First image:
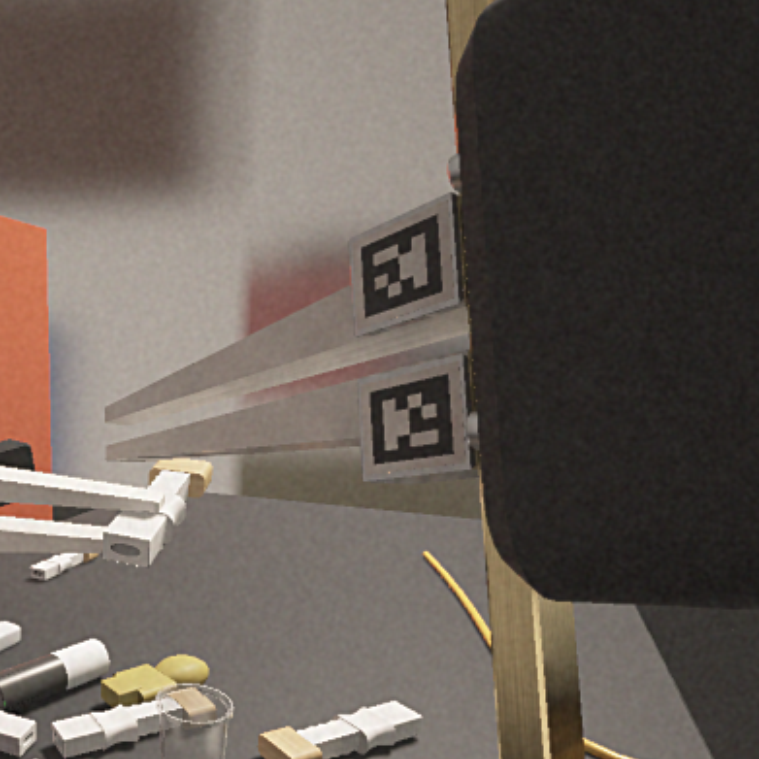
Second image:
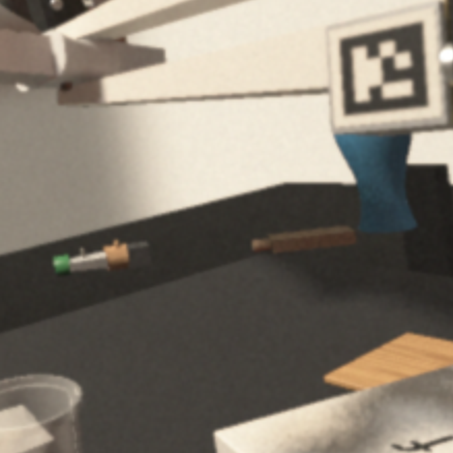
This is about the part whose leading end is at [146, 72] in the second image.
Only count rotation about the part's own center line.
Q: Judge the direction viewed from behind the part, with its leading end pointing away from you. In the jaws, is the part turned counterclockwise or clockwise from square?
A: counterclockwise
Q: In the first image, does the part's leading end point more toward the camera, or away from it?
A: toward
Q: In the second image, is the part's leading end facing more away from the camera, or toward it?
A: away
